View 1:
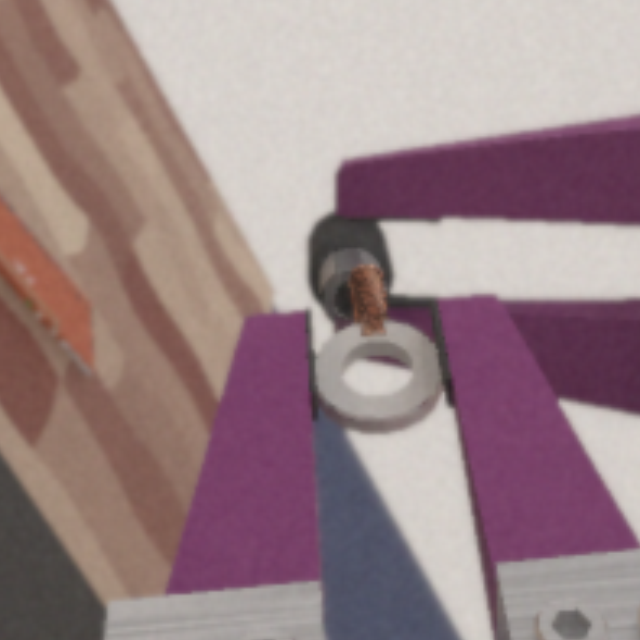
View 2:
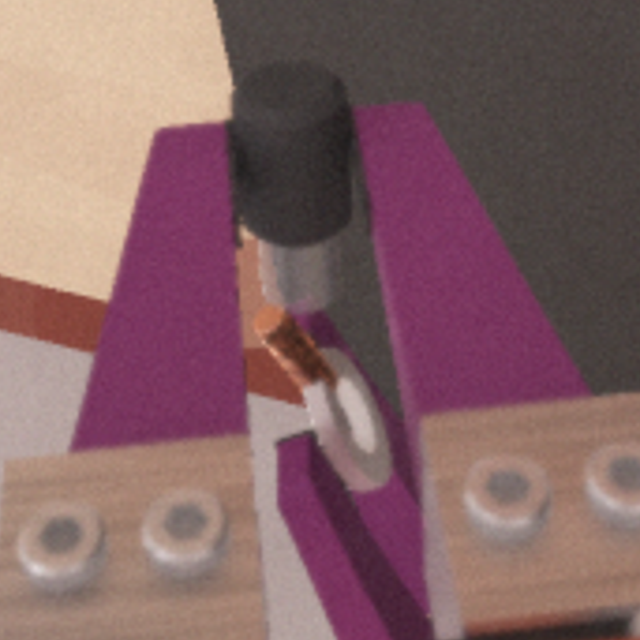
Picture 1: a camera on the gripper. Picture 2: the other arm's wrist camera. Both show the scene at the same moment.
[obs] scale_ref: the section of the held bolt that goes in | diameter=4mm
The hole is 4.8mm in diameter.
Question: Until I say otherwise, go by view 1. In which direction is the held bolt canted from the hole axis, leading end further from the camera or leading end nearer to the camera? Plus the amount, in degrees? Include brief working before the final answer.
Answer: If it were straight, the held bolt would be seen about 17° from end-on
It's seen about 44° from end-on
Its back end leans 44 - 17 = 27° further from the camera, so its leading end points nearer to the camera
Final answer: 27° nearer
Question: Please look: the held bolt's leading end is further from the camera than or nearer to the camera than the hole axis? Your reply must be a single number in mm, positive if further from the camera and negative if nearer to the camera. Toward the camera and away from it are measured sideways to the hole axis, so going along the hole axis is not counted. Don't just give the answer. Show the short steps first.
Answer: View 1: leading end at (365, 275), hole at (354, 299)
View 2: leading end at (268, 316), hole at (302, 289)
Let g be the gap along the axis, d the offset away from view 1's camera, and s the offset to the right in view 1
s ≈ 1.8 mm
In view 1 it looks -2.6 mm out along the axis: 0.31 g + 0.95 d - 0.02 s = -2.6
In view 2 it looks 2.4 mm out along the axis: 0.77 g + 0.08 d + 0.63 s = 2.4
Solving: g = 2.0 mm, d = -3.3 mm
Final answer: -3.3
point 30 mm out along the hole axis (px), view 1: (367, 393)
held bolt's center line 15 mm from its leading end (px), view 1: (377, 372)
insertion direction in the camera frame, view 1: [-0.05, -0.17, 0.98]
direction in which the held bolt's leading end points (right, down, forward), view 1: [-0.08, -0.61, 0.79]
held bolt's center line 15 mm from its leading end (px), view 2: (344, 416)
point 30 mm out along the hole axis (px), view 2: (318, 511)
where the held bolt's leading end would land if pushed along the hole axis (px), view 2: (267, 301)
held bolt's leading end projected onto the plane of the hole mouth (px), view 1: (365, 270)
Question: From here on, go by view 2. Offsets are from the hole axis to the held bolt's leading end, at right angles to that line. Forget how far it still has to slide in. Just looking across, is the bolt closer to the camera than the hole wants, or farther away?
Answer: closer
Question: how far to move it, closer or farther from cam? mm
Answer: farther, 1.4 mm
